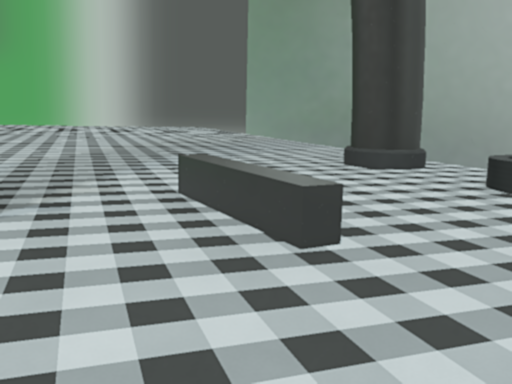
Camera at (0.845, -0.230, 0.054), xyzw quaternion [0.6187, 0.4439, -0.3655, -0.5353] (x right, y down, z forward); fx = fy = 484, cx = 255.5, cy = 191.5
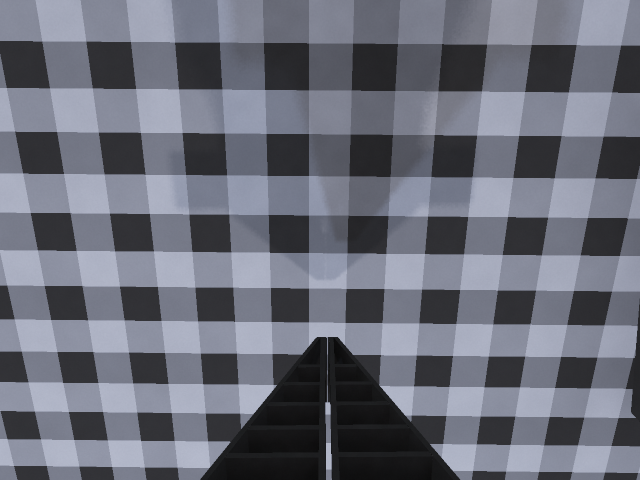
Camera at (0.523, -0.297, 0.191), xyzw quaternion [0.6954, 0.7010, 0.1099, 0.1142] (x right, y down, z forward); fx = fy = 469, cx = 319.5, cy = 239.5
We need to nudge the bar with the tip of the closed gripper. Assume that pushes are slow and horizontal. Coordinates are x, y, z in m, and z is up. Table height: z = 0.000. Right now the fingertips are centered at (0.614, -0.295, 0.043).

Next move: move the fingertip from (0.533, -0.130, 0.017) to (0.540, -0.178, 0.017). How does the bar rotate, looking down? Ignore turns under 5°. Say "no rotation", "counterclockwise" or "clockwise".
counterclockwise
